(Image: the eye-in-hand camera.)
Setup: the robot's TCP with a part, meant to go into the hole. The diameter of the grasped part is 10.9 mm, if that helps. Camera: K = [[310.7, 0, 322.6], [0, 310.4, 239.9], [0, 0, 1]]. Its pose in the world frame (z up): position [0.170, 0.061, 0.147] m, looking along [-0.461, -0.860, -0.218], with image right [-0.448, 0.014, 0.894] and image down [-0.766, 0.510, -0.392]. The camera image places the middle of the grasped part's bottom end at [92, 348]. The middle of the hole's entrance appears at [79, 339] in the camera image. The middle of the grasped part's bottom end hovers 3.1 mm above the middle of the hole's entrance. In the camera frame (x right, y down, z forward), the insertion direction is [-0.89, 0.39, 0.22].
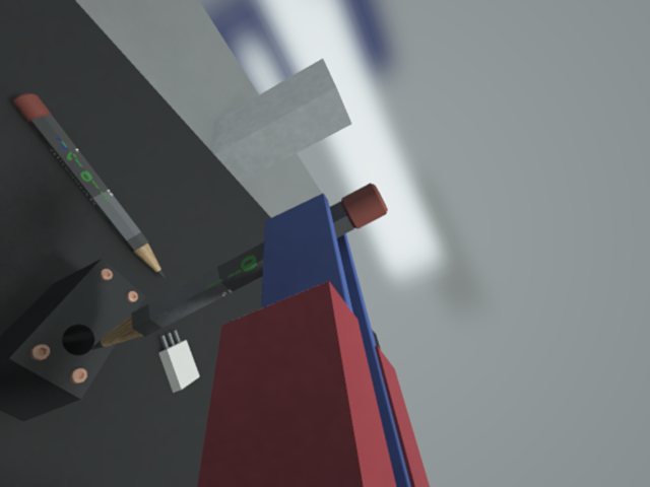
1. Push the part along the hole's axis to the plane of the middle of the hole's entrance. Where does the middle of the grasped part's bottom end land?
[86, 351]
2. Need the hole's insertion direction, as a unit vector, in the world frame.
[0.00, 0.00, -1.00]
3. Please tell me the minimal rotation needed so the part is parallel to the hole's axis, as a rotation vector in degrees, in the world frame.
[-4, -2, 0]
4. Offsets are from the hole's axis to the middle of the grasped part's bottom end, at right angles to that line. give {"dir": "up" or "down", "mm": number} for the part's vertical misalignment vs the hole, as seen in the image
{"dir": "down", "mm": 5.0}
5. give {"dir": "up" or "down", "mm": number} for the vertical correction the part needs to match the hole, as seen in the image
{"dir": "up", "mm": 5.0}
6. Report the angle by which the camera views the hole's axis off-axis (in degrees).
37°
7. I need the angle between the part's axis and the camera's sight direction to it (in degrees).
41°
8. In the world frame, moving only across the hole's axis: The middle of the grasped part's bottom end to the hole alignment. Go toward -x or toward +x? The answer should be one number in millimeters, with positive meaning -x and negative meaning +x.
-4.7
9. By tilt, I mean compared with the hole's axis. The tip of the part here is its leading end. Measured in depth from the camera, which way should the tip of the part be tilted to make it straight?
Away from the camera
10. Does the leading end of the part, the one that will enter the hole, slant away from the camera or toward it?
toward
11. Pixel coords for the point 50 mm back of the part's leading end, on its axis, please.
[204, 290]
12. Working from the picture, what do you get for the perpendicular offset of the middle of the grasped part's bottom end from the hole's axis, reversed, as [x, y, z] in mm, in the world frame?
[4.7, -1.8, 0.0]
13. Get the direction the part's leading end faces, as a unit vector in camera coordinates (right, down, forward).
[-0.88, 0.45, 0.17]
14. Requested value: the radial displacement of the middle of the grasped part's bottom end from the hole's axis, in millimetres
5.0 mm
